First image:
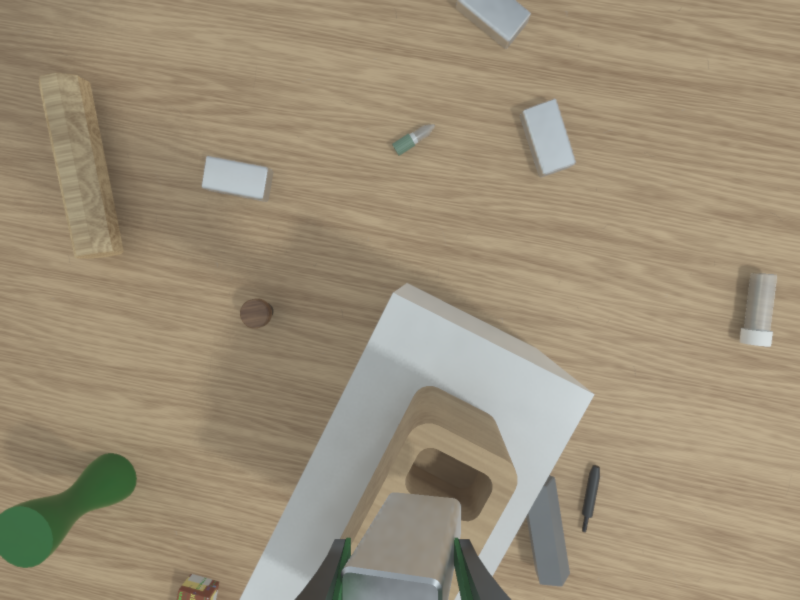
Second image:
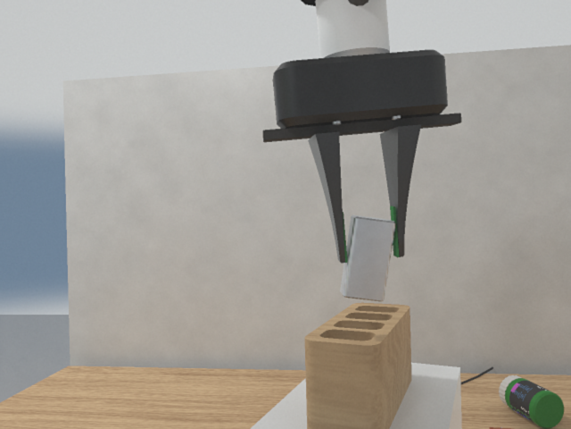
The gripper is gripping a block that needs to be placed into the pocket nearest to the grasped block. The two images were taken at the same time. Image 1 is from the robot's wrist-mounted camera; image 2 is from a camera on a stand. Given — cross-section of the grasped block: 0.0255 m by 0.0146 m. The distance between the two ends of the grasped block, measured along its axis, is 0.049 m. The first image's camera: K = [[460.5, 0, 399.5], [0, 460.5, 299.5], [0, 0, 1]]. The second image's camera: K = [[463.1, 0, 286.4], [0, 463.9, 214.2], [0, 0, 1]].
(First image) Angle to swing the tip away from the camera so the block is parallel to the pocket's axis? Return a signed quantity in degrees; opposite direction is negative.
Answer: -5

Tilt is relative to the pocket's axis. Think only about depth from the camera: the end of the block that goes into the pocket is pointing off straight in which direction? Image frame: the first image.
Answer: Away from the camera

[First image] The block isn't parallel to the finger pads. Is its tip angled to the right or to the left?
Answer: right

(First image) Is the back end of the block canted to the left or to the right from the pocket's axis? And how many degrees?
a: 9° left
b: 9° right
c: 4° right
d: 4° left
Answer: a

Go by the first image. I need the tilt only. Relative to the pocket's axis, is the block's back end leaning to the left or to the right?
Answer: left

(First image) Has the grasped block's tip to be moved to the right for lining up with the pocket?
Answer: yes

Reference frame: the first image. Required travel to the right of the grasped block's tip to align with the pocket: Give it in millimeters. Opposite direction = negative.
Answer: 9

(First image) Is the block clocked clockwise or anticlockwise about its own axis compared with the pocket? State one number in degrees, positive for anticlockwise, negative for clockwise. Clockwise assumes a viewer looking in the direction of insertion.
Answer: 27
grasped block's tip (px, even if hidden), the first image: (423, 515)
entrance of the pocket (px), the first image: (448, 484)
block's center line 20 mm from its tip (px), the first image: (412, 544)
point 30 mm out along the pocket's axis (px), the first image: (451, 528)
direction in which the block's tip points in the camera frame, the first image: [0.22, 0.02, 0.97]
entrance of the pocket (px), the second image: (347, 334)
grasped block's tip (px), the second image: (361, 296)
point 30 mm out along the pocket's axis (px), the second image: (346, 285)
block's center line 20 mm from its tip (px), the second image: (366, 264)
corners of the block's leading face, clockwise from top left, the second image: (340, 292), (377, 296), (382, 301), (344, 297)
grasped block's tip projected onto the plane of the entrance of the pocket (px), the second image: (362, 334)
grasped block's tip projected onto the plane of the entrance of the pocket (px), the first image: (424, 484)

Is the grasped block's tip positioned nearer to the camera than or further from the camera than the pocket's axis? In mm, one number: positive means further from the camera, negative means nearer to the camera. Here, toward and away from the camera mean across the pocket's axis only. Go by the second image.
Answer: 2
